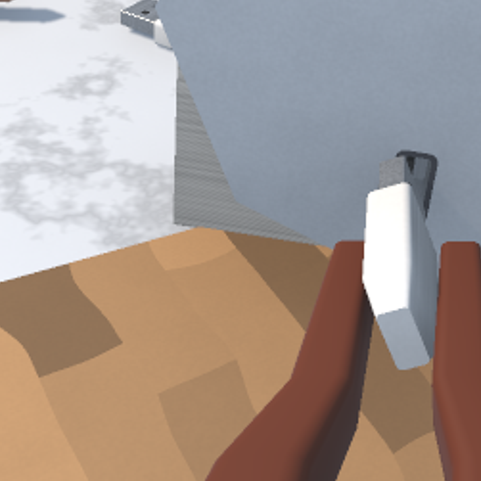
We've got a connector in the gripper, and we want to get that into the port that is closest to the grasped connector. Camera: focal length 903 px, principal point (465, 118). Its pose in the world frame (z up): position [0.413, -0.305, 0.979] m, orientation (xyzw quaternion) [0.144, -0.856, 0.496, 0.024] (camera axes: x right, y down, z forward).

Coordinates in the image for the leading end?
(402, 186)
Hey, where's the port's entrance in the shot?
(411, 187)
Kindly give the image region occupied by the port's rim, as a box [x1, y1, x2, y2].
[391, 154, 432, 218]
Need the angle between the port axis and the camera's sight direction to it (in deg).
35.4
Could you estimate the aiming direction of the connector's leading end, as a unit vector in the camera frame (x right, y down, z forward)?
[-0.06, -0.45, 0.89]
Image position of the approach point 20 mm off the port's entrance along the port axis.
(402, 261)
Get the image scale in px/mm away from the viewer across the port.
4.7
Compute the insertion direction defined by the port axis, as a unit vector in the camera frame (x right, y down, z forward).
[0.02, -0.51, 0.86]
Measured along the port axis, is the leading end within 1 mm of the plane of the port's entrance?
yes
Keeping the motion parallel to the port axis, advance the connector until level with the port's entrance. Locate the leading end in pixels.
(402, 184)
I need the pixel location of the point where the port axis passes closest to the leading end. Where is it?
(411, 189)
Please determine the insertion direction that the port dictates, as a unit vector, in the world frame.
[0.21, -0.98, 0.00]
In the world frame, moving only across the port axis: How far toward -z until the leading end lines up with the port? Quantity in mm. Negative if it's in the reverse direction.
0.2
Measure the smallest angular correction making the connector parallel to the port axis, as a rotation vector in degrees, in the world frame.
[-4, -1, -4]
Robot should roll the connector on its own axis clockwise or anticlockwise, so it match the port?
clockwise
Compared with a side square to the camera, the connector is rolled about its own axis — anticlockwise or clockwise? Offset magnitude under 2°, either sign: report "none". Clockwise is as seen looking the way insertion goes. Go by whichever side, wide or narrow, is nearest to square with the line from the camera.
anticlockwise
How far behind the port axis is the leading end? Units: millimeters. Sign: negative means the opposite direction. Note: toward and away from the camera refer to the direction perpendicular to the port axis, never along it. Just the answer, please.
-0.3
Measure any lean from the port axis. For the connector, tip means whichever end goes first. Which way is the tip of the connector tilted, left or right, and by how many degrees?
Left, 4.2 degrees
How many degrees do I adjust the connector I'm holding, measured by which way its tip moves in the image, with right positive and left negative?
4.2°
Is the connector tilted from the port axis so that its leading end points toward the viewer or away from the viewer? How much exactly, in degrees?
4.4° away
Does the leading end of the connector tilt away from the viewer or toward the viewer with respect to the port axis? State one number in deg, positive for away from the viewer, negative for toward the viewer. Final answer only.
4.4
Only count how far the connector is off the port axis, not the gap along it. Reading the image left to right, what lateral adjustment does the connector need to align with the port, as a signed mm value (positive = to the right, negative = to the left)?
+1.6 mm
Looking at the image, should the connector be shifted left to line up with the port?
No
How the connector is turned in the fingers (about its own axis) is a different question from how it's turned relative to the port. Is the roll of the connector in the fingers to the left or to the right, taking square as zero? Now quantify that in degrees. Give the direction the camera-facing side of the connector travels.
15.6° left
